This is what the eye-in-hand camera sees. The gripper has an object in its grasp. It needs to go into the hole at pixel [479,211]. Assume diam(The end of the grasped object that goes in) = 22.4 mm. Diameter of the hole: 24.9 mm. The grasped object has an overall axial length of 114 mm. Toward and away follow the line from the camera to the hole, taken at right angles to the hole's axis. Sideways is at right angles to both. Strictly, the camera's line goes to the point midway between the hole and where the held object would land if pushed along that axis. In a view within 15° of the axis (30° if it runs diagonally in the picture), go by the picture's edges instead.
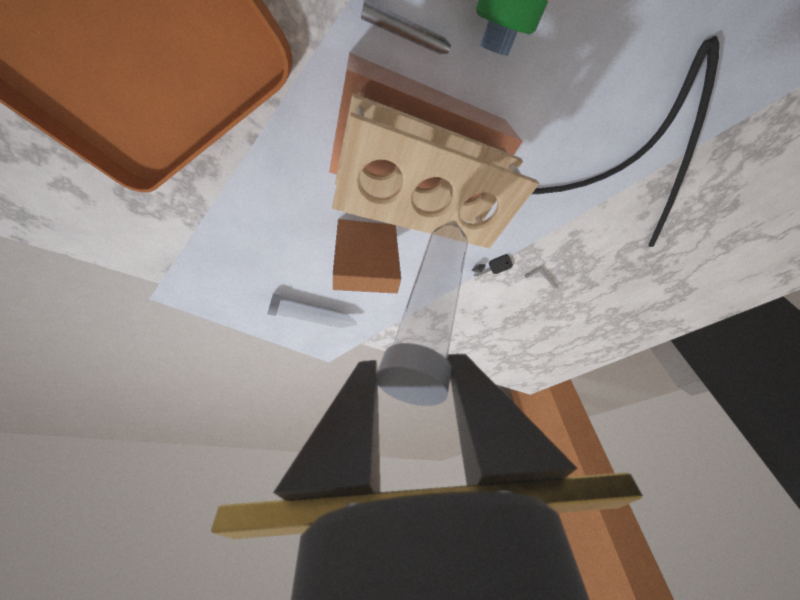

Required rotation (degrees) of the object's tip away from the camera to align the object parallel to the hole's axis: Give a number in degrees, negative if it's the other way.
-13
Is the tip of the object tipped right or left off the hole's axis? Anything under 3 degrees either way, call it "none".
right
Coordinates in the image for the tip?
[453, 224]
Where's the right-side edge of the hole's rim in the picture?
[499, 203]
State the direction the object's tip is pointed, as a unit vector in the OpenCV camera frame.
[0.25, -0.70, 0.67]
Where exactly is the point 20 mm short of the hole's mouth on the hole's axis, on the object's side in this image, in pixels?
[487, 231]
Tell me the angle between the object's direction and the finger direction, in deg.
18 degrees
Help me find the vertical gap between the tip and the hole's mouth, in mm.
8.0 mm
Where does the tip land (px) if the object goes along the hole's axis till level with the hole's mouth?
[450, 216]
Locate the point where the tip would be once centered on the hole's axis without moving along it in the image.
[482, 219]
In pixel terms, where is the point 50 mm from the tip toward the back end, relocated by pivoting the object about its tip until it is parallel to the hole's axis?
[471, 283]
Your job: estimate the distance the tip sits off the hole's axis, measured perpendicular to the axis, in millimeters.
18.6 mm
